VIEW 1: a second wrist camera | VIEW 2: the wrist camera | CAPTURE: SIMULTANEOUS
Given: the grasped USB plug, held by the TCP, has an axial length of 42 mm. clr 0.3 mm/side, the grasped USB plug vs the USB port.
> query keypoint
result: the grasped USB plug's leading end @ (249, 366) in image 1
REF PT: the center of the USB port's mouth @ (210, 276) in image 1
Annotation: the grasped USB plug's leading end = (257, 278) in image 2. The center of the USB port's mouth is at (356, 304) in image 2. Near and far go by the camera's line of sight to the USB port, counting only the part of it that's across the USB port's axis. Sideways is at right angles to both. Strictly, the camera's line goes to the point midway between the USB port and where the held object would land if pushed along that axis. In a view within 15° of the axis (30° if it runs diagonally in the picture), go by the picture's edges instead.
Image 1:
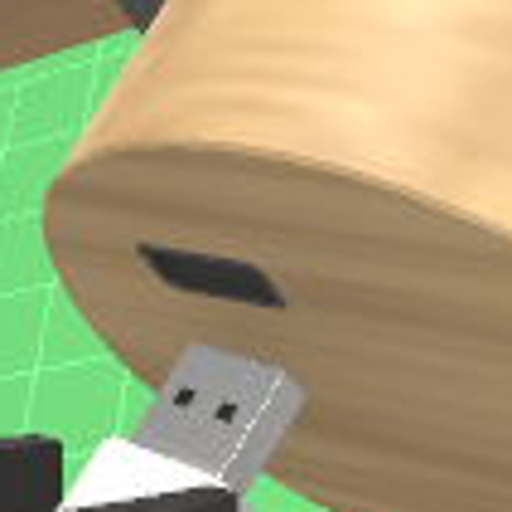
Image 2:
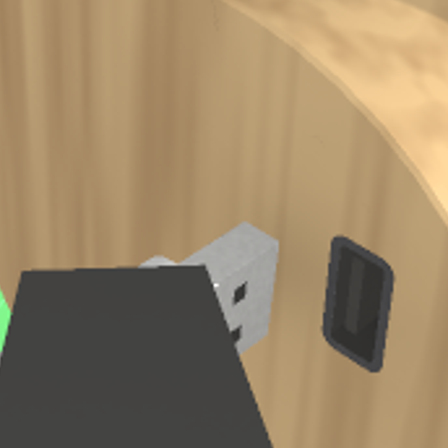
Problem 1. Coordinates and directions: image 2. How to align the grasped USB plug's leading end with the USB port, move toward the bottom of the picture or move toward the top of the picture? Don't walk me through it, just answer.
Down
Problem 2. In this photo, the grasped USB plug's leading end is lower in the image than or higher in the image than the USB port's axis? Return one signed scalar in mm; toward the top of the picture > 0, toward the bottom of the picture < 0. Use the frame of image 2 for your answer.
8.0
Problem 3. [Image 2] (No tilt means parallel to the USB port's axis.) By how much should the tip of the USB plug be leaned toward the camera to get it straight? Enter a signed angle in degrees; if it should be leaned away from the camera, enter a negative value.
4.2°
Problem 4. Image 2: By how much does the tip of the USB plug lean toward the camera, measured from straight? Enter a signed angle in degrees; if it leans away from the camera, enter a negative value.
-4.2°
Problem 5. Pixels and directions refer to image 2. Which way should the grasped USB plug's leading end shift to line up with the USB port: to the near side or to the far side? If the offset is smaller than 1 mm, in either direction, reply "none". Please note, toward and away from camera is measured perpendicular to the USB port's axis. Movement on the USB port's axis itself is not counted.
Near side
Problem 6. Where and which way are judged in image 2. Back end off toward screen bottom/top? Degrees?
Toward screen top, 2.6°
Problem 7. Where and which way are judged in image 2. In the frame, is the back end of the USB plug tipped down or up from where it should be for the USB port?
up
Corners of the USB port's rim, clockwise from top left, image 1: (144, 250), (252, 269), (278, 303), (171, 282)
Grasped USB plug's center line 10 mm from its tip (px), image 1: (192, 456)
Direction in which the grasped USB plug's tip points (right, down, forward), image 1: [0.52, -0.74, 0.43]
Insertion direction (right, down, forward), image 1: [0.46, -0.74, 0.49]
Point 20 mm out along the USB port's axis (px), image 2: (220, 420)
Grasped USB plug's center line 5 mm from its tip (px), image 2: (224, 300)
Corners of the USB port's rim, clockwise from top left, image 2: (340, 243), (385, 269), (372, 364), (330, 337)
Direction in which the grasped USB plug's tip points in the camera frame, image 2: [0.70, -0.32, 0.63]
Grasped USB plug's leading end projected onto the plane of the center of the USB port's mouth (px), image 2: (277, 261)
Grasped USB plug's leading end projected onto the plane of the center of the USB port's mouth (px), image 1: (264, 337)
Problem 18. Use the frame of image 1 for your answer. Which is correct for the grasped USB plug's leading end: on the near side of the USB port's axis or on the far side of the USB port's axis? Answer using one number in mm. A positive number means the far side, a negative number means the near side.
6.8
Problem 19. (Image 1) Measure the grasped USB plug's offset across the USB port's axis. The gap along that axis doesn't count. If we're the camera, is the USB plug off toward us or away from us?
away from us
